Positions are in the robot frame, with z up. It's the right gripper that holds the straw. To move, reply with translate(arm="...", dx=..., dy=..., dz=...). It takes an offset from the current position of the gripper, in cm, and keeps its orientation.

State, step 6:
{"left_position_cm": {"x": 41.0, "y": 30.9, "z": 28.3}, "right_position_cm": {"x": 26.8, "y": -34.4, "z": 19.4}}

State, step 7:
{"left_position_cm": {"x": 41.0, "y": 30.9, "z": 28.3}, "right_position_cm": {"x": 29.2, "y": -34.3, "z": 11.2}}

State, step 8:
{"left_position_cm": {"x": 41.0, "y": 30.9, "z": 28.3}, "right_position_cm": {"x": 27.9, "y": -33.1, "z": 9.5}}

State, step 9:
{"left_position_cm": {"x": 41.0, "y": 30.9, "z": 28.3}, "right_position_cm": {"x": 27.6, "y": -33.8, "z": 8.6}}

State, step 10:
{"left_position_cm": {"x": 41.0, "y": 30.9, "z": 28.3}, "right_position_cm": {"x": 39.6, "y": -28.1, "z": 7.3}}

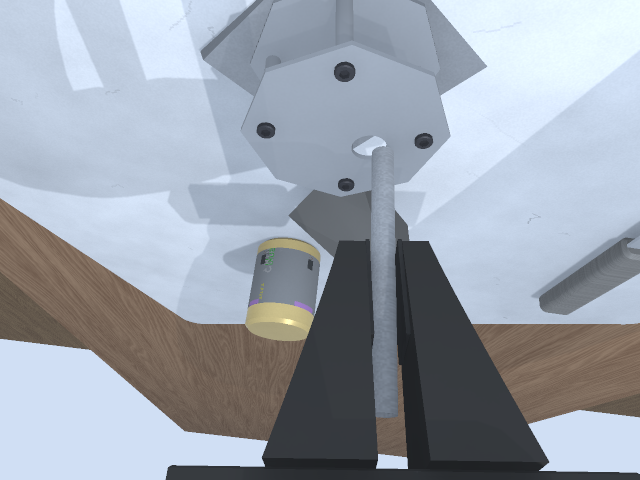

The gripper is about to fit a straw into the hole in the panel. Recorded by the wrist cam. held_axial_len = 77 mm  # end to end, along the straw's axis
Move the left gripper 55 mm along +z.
translate(arm="left", dx=0.0, dy=0.0, dz=5.5)
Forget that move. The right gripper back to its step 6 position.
translate(arm="right", dx=-12.8, dy=-6.3, dz=12.1)
